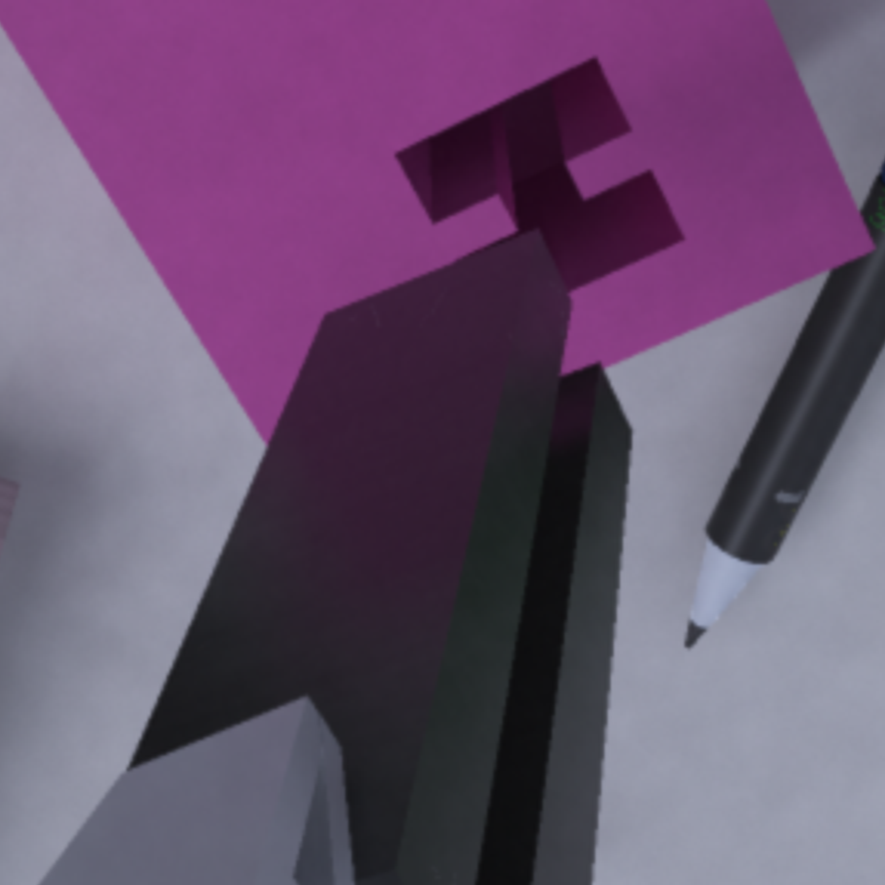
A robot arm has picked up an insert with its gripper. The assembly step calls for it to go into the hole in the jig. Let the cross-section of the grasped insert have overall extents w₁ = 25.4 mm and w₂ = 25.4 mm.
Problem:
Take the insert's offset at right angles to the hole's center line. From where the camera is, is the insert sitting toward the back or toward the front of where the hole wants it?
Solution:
back

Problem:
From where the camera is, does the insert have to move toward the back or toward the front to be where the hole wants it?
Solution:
front

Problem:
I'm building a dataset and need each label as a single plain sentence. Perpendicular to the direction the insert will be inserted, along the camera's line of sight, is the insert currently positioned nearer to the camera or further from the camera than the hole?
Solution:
It is positioned further from the camera.

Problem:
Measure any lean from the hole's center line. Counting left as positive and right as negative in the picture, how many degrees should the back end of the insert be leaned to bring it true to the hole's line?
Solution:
-8°

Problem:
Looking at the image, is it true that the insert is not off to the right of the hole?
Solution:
Yes

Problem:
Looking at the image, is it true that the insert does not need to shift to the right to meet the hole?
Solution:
No

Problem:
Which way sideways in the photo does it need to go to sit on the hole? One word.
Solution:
right

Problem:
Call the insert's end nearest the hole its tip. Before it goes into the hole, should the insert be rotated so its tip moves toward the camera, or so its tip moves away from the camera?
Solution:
It should be rotated so its tip moves toward the camera.

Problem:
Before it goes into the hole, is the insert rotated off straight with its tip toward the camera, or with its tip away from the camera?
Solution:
It's rotated with its tip away from the camera.

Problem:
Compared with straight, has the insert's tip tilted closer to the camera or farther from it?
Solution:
Farther from the camera.
